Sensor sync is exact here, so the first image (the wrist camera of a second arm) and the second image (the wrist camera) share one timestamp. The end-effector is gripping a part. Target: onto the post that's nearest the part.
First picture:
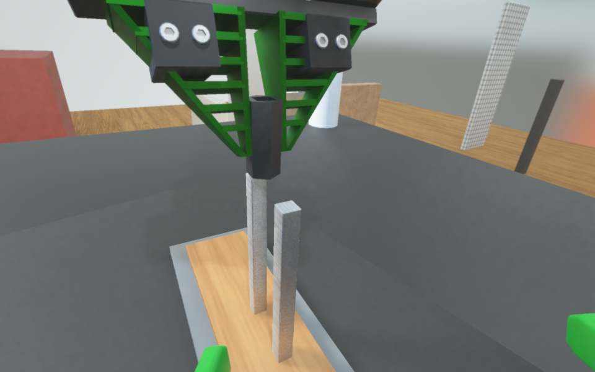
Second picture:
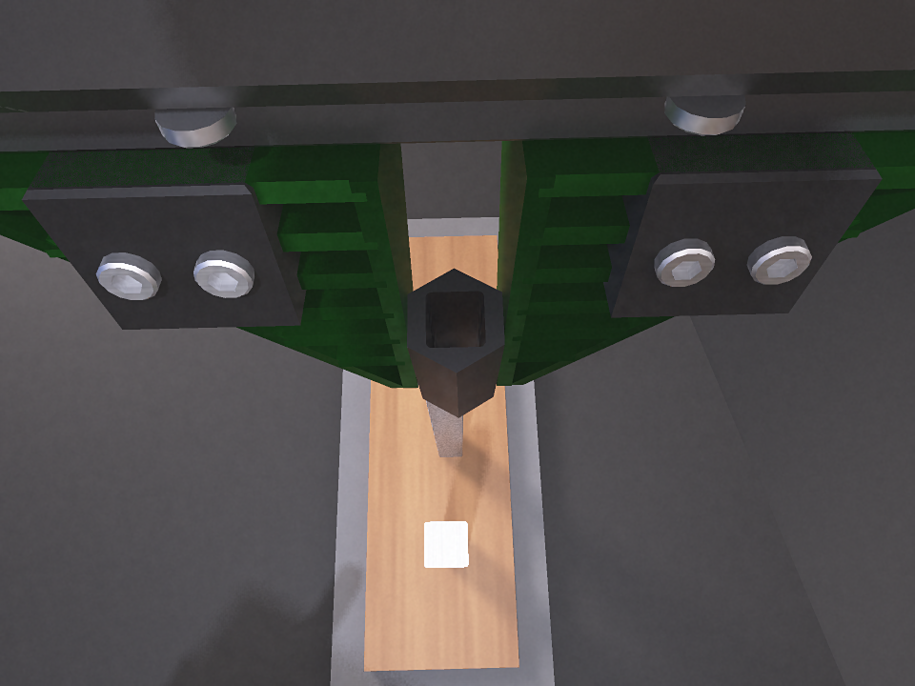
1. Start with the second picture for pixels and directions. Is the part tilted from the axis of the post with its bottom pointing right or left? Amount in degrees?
0°
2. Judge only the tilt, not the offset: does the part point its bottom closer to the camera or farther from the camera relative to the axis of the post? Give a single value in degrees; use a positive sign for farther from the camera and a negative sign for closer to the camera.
1
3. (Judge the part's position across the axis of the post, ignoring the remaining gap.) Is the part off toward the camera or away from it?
toward
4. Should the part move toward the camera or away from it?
away
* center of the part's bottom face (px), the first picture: (263, 173)
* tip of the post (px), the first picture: (256, 175)
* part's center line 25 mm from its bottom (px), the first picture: (263, 105)
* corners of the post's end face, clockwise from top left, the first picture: (245, 173), (261, 170), (267, 177), (251, 179)
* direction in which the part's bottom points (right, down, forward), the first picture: [-0.06, 0.89, 0.46]
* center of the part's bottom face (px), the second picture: (457, 378)
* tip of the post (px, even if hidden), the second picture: (443, 373)
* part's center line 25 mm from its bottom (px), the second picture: (455, 325)
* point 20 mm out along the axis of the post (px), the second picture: (438, 329)
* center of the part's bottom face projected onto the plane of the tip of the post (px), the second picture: (457, 379)
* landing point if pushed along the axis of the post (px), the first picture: (263, 175)
